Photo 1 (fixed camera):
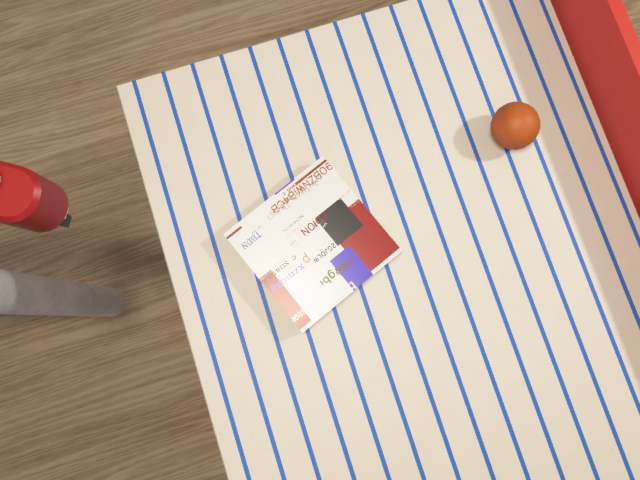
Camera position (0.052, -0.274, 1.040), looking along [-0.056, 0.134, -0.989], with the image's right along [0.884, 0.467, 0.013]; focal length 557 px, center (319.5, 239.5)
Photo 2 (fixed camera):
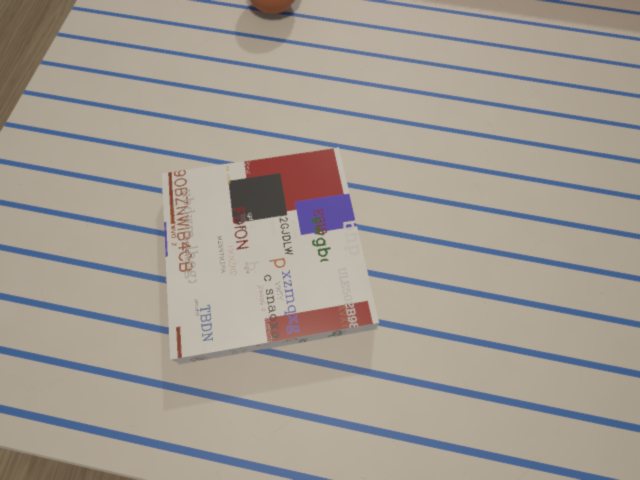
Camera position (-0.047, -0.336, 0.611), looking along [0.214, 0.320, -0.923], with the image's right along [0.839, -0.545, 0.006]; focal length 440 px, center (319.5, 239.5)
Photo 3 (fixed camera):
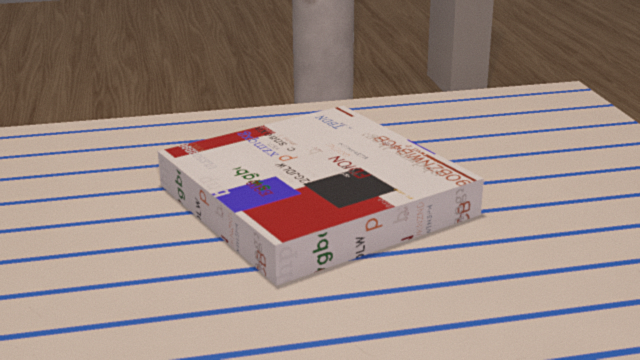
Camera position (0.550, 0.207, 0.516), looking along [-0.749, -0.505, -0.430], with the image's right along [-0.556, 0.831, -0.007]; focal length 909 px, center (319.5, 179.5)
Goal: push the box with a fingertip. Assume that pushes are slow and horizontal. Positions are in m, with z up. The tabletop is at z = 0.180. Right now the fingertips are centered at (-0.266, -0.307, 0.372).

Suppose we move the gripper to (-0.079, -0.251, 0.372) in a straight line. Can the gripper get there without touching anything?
Yes
